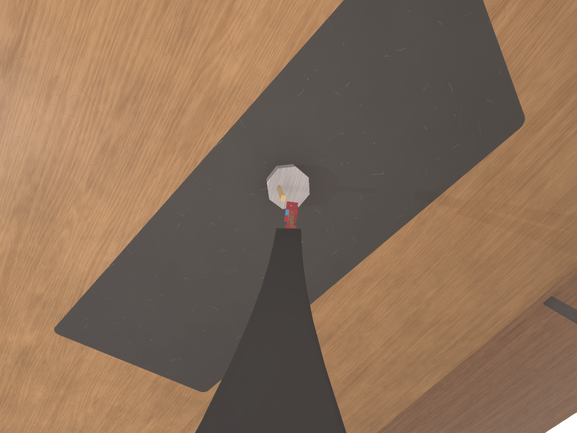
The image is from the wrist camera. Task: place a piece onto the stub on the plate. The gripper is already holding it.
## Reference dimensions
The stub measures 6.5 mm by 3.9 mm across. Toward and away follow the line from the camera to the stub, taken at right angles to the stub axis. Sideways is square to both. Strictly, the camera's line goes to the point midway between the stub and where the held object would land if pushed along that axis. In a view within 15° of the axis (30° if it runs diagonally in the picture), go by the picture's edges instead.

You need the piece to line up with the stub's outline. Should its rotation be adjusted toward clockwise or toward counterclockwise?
It should be adjusted toward clockwise.
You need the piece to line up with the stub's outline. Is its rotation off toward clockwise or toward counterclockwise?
It's off toward counterclockwise.
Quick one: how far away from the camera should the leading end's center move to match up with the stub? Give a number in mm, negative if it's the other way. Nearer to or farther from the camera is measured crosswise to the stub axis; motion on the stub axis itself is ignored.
-2
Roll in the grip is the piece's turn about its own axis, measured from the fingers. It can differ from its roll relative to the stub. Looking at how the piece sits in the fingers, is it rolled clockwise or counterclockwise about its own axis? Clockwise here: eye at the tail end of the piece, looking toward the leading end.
Clockwise
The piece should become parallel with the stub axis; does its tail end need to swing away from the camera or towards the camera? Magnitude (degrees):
10.1° towards
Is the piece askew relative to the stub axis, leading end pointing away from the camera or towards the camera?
Towards
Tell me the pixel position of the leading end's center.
[291, 207]
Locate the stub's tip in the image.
[283, 198]
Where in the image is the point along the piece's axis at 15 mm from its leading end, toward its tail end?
[290, 219]
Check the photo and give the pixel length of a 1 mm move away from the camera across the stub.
1.1
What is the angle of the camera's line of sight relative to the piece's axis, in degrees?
33.7
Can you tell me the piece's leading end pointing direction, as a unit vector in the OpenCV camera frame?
[0.05, -0.59, 0.81]
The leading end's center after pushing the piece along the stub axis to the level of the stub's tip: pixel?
[287, 198]
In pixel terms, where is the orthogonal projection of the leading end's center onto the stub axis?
[286, 207]
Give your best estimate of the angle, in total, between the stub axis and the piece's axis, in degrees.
18.0
